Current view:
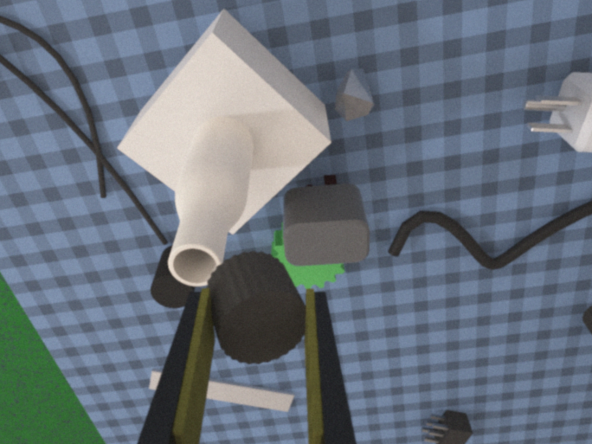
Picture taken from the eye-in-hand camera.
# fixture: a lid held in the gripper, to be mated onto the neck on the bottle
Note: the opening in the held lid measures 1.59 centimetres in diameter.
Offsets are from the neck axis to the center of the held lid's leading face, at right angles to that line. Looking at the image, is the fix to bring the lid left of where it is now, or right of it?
The fix is to bring it left.

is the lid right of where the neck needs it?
yes

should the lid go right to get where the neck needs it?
no

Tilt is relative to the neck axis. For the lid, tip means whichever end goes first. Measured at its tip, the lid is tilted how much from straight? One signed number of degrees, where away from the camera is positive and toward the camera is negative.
+5°

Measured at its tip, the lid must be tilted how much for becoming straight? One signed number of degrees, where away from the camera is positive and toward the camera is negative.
-5°

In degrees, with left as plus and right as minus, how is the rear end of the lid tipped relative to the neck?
-16°

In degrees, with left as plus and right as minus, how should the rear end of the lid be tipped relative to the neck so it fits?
+16°

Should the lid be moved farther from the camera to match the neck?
Yes
